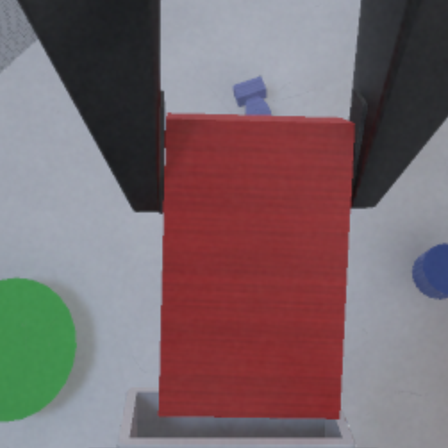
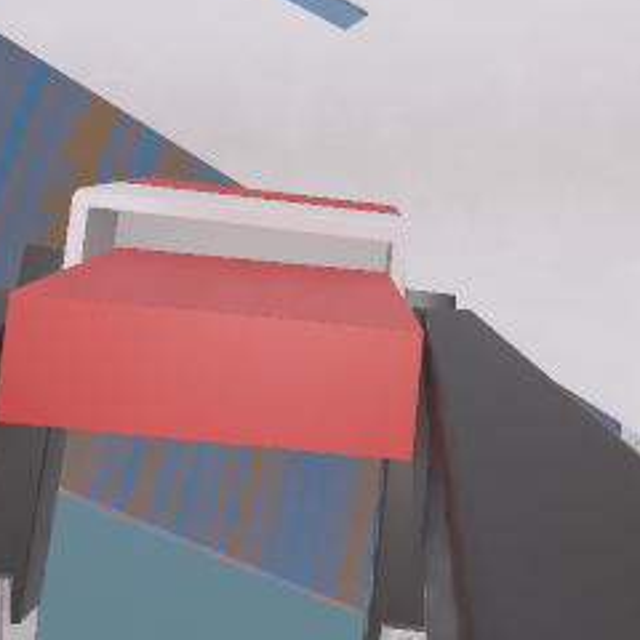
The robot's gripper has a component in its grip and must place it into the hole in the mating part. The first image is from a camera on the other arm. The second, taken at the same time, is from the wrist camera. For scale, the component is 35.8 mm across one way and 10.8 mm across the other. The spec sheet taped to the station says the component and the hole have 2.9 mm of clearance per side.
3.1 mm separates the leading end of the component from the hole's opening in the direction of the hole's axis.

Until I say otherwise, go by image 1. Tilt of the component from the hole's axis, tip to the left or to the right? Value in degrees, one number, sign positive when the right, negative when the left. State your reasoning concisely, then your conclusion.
Tip at (246, 403)
50 mm back along its center line: (255, 161)
If it were straight, that would be at (248, 162)
The difference has a component of 7.0 px to the right
At about 5.09 px/mm, that's 7.0 / 5.09 = 1.4 mm
Its rear end leans asin(1.4 / 50) = 2° that way, so its tip points to the left
Answer: -2
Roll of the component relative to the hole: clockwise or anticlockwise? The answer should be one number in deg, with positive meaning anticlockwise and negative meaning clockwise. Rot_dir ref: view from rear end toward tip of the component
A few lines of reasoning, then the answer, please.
Across its tip, its midline runs from (159, 401) to (333, 404)
Matched to the hole, that would run from (159, 400) to (334, 405)
So it's rolled about 1° anticlockwise
Answer: 1
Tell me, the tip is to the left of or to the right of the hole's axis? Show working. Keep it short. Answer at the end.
Tip at (246, 403), hole at (233, 413)
Gap along the axis ≈ 3.1 mm
Pushed straight in, it lands at (246, 417)
Its miss has a component of 13.1 px to the right
Scale that way ≈ 4.87 px/mm
Offset = 13.1 / 4.87 = 2.7 mm
Answer: Right
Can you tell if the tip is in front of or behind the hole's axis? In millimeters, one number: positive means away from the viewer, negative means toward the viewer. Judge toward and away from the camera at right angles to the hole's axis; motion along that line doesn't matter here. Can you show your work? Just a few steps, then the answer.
Tip at (246, 403), hole at (233, 413)
Gap along the axis ≈ 3.1 mm
Pushed straight in, it lands at (246, 417)
Its miss has a component of 3.1 px toward the viewer
Scale that way ≈ 2.79 px/mm
Offset = 3.1 / 2.79 = 1.1 mm
Answer: -1.1
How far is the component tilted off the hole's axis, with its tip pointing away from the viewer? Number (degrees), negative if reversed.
-1
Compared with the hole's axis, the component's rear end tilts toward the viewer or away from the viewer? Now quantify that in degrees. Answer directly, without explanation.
Away, 1°
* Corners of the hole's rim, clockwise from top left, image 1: (136, 391), (325, 391), (342, 437), (129, 437)
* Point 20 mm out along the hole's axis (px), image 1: (234, 320)
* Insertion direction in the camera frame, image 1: [0.00, 0.99, 0.10]
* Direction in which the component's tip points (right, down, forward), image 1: [-0.03, 1.00, 0.08]
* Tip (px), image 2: (248, 301)
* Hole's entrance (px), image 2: (232, 286)
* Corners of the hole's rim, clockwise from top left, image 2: (88, 205), (393, 241), (379, 367), (71, 330)
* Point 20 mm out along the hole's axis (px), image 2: (215, 305)
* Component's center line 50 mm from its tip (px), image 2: (218, 360)
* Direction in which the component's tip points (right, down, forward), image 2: [-0.02, 0.13, 0.99]
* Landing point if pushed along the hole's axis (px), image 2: (250, 298)
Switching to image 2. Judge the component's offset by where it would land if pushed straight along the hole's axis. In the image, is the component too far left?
No
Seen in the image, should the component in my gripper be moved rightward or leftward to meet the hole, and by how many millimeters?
Leftward, 2.4 mm
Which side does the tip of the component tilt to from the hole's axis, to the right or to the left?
Left
